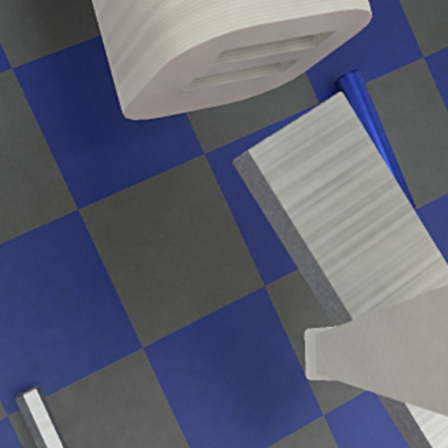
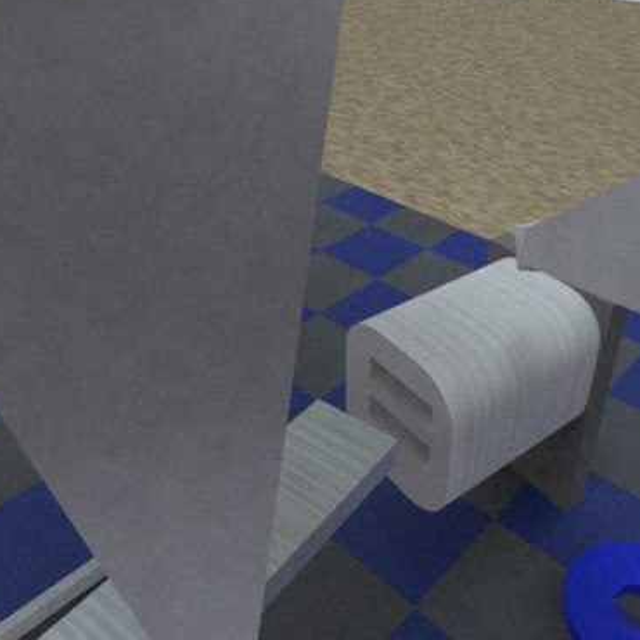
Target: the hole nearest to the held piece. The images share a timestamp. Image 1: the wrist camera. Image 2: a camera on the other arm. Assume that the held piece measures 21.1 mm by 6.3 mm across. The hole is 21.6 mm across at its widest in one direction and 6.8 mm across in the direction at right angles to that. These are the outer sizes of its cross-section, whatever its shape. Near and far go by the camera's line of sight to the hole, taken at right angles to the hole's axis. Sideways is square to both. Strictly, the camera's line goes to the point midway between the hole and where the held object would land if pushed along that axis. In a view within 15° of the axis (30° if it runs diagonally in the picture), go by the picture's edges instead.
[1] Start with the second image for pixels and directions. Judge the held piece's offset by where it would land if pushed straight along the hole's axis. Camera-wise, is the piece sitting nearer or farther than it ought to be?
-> farther

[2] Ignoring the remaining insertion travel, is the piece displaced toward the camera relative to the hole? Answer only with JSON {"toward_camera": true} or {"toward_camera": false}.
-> {"toward_camera": false}

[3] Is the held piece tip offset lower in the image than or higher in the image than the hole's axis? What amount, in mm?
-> Lower, 2.6 mm

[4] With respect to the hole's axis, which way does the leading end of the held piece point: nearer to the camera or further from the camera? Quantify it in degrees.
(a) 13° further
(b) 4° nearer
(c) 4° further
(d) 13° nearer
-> a

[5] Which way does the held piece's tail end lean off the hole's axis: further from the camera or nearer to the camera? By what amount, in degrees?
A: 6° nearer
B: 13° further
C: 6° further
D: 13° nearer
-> D

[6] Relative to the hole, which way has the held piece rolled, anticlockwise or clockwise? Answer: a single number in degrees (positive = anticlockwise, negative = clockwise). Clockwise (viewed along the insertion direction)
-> 1
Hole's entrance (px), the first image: [272, 48]
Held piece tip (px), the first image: [286, 126]
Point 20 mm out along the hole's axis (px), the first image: [303, 164]
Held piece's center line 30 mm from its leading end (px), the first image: [377, 274]
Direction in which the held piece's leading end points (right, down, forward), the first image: [-0.54, -0.84, -0.05]
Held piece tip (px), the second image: [357, 429]
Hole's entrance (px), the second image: [399, 392]
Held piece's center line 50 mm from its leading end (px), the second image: [178, 603]
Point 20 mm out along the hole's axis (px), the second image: [326, 431]
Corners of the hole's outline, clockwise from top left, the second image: [370, 355], [433, 408], [431, 432], [369, 378]
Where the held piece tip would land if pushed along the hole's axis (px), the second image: [401, 405]
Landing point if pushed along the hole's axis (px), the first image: [267, 55]
